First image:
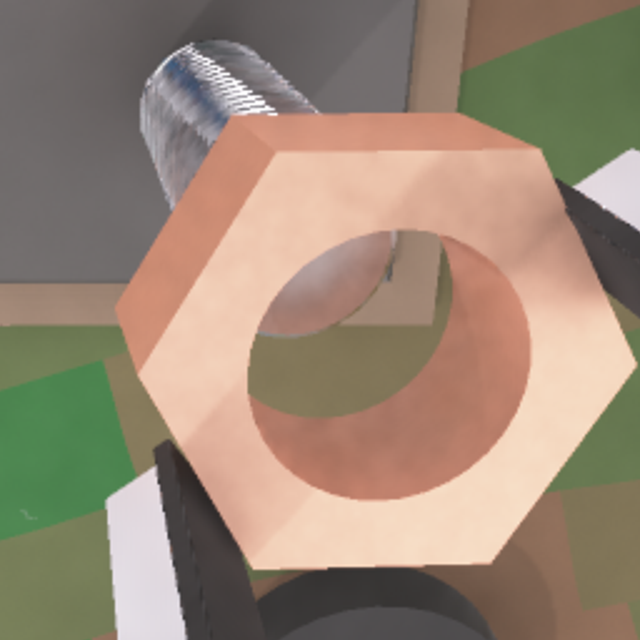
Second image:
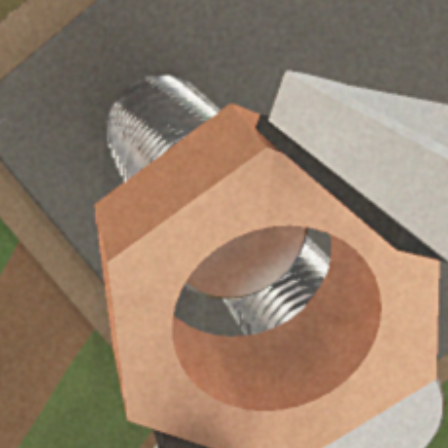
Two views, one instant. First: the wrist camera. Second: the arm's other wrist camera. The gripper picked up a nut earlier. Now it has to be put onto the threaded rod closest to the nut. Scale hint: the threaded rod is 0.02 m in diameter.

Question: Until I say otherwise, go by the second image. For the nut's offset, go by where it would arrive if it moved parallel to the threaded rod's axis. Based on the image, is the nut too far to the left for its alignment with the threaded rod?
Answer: Yes
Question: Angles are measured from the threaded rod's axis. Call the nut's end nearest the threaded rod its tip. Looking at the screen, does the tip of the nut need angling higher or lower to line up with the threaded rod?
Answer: Lower
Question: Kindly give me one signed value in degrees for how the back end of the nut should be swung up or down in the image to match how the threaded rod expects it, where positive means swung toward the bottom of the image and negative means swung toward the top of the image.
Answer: -3°
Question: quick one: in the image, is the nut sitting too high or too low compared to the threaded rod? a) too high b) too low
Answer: a
